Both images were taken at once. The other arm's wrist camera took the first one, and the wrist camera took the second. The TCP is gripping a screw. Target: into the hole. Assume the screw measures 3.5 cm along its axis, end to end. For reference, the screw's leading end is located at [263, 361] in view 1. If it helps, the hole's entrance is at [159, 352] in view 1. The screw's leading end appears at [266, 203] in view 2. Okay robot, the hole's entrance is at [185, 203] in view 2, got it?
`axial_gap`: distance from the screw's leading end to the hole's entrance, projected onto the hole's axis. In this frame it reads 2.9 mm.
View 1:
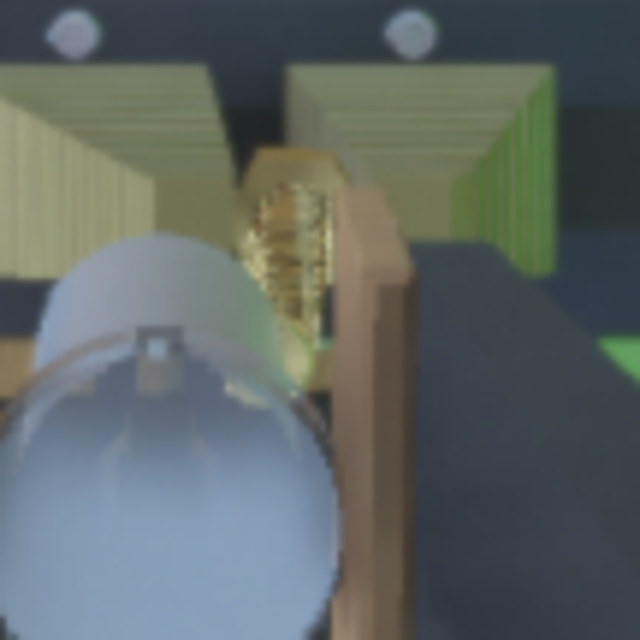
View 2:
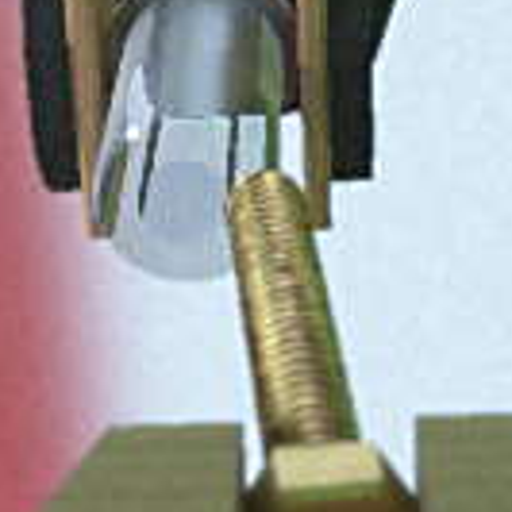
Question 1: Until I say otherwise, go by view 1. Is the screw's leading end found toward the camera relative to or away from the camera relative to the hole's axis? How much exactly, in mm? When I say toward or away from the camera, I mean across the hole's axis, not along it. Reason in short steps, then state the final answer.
Tip at [263, 361], hole at [159, 352]
Gap along the axis ≈ 2.9 mm
Pushed straight in, it lands at [265, 377]
Its miss has a component of 32.9 px away from the camera
Scale that way ≈ 20.16 px/mm
Offset = 32.9 / 20.16 = 1.6 mm
Answer: Away, 1.6 mm
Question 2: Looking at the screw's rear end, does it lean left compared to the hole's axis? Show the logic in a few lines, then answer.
Tip at [263, 361]
30 mm back along its center line: [292, 228]
If it were straight, that would be at [244, 229]
The difference has a component of 48.0 px right
At about 16.56 px/mm, that's 48.0 / 16.56 = 2.9 mm
Its rear end leans asin(2.9 / 30) = 6° that way, so its tip points left
Answer: No
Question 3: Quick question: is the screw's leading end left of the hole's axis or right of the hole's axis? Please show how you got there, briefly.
Tip at [263, 361], hole at [159, 352]
Gap along the axis ≈ 2.9 mm
Pushed straight in, it lands at [265, 377]
Its miss has a component of 103.4 px right
Scale that way ≈ 20.64 px/mm
Offset = 103.4 / 20.64 = 5.0 mm
Answer: Right
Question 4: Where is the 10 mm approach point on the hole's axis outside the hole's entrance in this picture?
[159, 301]
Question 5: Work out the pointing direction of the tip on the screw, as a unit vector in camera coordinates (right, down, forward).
[-0.10, 0.11, -0.99]
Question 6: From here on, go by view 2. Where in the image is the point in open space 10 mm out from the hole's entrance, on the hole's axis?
[176, 281]
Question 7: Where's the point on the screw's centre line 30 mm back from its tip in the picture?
[321, 492]
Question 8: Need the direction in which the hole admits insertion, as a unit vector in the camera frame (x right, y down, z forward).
[-0.06, -0.50, 0.86]
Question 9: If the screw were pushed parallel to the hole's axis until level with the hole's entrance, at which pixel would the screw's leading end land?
[266, 182]
